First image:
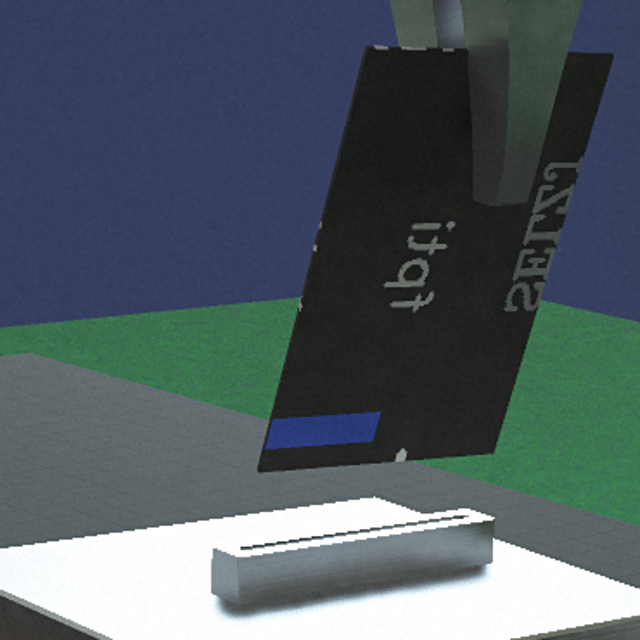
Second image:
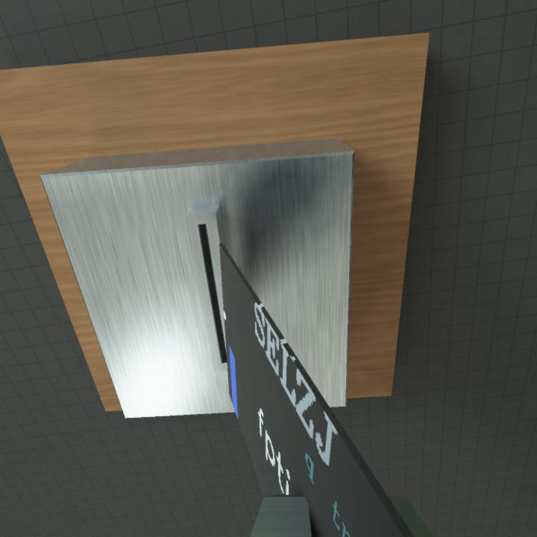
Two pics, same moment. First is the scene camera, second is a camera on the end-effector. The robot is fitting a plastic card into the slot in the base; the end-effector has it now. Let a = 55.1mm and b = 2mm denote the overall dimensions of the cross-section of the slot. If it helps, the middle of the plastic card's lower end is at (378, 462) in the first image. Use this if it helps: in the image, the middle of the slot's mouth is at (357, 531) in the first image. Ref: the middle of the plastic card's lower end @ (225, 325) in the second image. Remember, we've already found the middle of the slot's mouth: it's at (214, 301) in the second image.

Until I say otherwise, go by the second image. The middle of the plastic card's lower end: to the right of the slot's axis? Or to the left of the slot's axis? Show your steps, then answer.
Tip at (225, 325), slot at (214, 301)
Gap along the axis ≈ 15.0 mm
Pushed straight in, it lands at (230, 300)
Its miss has a component of 15.6 px to the right
Scale that way ≈ 2.93 px/mm
Offset = 15.6 / 2.93 = 5.3 mm
Final answer: right
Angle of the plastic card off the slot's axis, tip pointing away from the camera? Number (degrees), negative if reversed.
6
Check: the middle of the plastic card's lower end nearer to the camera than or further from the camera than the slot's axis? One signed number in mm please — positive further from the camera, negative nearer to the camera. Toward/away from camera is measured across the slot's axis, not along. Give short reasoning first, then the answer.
The second image: tip at (225, 325), slot at (214, 301)
The first image: tip at (378, 462), slot at (357, 531)
Let g be the gap along the axis, d the offset away from the second image's camera, and s the offset to the right in the second image
s ≈ 5.3 mm
In the second image it looks 6.4 mm out along the axis: 0.54 g + 0.84 d - 0.03 s = 6.4
In the first image it looks 13.5 mm out along the axis: 0.97 g - 0.08 d - 0.23 s = 13.5
Solving: g = 15.0 mm, d = -1.8 mm
Final answer: -1.8
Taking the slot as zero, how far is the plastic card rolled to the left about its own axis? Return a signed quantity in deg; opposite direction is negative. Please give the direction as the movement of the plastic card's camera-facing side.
-4
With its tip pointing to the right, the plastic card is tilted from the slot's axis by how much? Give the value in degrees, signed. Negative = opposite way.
-18
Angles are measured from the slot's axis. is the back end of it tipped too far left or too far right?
right
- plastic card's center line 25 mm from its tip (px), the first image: (410, 349)
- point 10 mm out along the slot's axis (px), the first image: (359, 481)
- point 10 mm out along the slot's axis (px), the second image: (210, 317)
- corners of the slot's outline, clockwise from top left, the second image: (199, 226), (205, 226), (227, 362), (221, 362)
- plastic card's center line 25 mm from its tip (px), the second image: (249, 380)
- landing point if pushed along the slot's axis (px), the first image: (375, 538)
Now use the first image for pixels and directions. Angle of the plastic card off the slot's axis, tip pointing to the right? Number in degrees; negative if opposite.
-12
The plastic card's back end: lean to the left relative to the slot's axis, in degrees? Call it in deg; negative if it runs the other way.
-12
